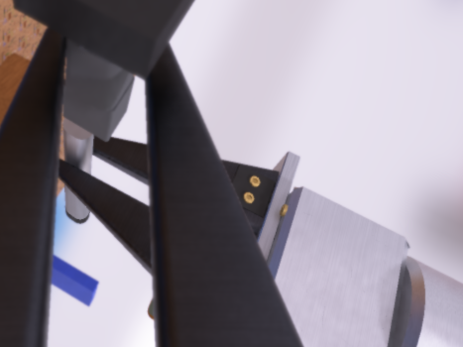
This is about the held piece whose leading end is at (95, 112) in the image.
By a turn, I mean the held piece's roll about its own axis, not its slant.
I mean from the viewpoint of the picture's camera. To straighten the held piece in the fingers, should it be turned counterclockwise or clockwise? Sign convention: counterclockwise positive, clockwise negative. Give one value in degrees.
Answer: +30
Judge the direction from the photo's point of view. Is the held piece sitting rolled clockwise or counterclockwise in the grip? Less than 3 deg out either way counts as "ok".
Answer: clockwise
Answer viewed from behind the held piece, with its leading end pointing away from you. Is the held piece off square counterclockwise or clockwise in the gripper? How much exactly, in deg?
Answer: 30 deg clockwise
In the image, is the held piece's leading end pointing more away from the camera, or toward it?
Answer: away
